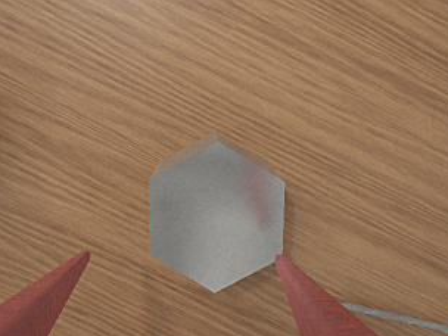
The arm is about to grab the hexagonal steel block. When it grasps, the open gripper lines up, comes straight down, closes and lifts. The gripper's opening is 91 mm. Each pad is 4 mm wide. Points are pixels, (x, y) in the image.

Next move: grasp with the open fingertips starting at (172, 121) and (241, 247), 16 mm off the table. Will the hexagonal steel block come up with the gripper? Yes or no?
No
